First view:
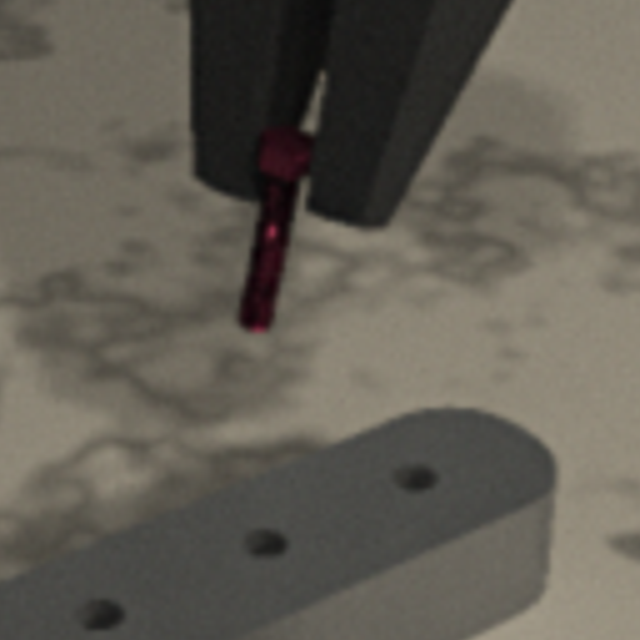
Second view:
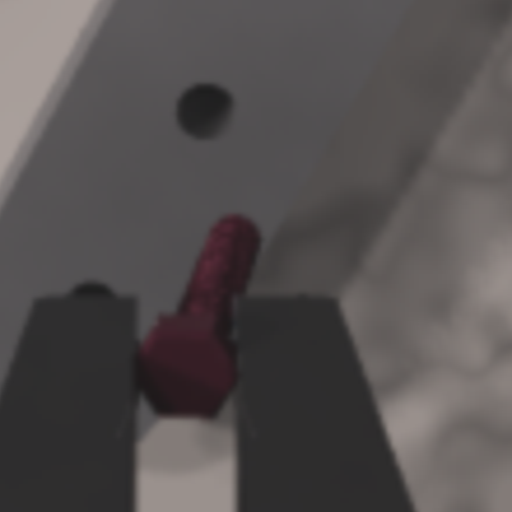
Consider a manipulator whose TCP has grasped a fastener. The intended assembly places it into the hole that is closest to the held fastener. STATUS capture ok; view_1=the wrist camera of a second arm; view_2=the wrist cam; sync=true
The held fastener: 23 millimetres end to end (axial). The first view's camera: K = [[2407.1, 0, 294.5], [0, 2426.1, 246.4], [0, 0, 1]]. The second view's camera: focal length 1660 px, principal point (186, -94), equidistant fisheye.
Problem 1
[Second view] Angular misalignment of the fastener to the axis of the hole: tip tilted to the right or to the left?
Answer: Right
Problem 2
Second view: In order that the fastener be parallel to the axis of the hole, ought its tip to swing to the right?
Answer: No
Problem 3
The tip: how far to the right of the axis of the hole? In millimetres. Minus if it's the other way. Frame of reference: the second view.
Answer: +1.9
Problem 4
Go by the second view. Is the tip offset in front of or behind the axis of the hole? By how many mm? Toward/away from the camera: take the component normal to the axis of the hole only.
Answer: Behind, 0.5 mm
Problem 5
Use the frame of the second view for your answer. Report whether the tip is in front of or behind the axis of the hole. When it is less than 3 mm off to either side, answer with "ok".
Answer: ok
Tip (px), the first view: (254, 323)
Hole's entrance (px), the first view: (264, 543)
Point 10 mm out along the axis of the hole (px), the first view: (265, 468)
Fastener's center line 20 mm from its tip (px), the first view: (286, 164)
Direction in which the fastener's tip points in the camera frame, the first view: [-0.17, 0.82, 0.54]
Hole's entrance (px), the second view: (205, 111)
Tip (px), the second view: (235, 237)
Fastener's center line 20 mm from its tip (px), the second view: (190, 356)
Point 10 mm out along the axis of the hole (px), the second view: (207, 150)
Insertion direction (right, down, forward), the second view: [0.00, -0.20, 0.98]
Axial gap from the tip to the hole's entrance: 27.8 mm
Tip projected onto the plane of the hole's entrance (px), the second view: (227, 115)
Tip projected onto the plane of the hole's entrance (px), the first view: (250, 537)
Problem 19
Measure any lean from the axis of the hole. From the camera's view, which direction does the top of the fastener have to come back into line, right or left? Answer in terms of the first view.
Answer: Left
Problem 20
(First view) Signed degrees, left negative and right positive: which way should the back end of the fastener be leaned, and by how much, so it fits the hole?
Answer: -9°
